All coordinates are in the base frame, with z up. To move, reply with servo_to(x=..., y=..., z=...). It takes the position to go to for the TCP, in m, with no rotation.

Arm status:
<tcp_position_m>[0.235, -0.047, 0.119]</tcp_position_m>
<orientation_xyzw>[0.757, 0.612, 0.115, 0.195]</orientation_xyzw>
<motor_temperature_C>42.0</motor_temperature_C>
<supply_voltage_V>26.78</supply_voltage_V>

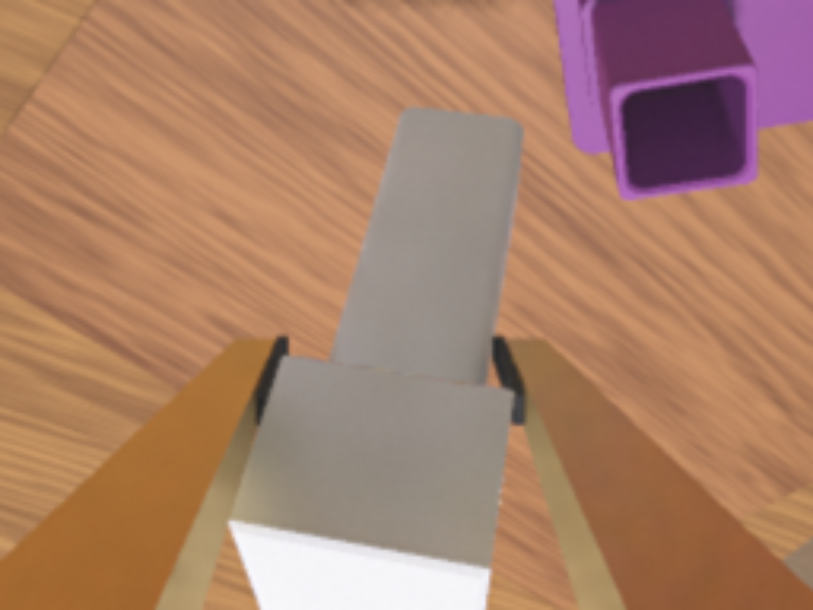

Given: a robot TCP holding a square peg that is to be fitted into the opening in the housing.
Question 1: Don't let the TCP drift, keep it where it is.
servo_to(x=0.235, y=-0.047, z=0.119)

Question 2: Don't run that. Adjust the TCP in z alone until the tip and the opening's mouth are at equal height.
servo_to(x=0.235, y=-0.047, z=0.109)
